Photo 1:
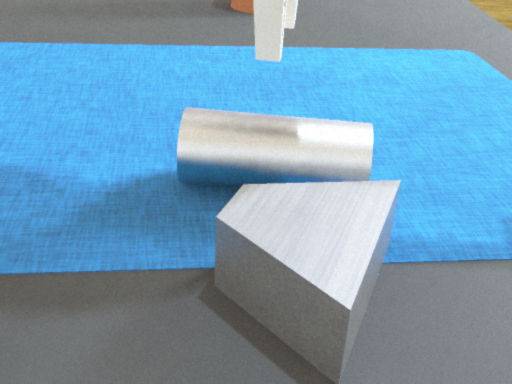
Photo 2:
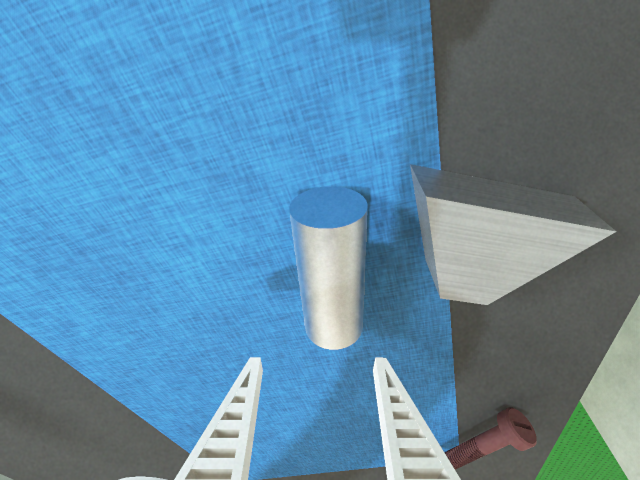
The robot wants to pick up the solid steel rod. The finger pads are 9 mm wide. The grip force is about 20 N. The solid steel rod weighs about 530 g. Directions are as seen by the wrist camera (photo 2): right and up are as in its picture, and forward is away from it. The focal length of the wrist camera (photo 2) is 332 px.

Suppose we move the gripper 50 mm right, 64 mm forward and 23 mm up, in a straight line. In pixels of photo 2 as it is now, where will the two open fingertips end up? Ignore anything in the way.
(366, 283) and (441, 283)

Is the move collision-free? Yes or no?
No

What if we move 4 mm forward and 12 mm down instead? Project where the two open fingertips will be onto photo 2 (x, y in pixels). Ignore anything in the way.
(262, 390) and (371, 390)

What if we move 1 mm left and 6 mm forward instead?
(261, 358) and (369, 358)

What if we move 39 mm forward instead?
(275, 335) and (361, 335)

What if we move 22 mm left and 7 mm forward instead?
(211, 357) and (318, 357)
